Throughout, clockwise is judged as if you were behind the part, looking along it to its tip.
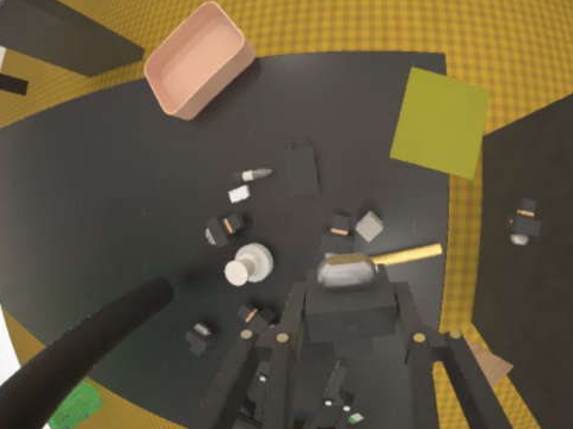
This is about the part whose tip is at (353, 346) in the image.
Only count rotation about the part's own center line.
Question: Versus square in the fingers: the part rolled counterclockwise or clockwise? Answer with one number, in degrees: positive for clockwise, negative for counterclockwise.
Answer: -5
